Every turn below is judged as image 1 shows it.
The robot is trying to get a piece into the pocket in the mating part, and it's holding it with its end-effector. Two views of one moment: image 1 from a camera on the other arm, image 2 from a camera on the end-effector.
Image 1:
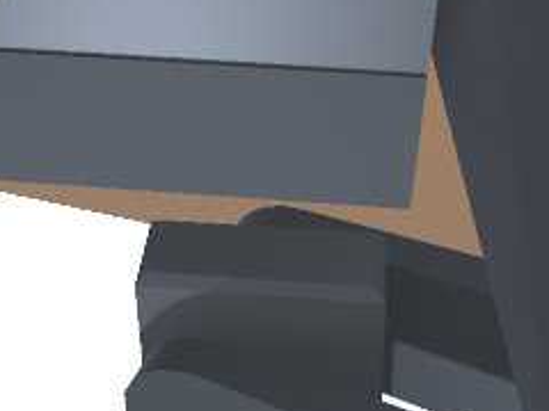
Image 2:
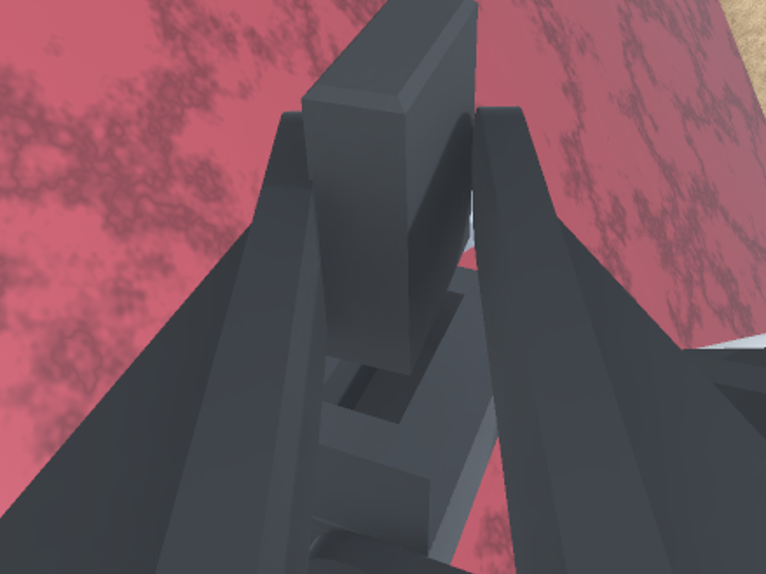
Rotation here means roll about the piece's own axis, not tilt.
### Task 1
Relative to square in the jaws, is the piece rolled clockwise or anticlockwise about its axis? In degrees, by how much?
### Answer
anticlockwise, 19 degrees

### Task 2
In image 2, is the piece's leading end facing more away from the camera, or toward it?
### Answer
away

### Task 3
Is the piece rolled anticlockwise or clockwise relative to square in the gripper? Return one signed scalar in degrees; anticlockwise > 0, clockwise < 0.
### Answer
+19
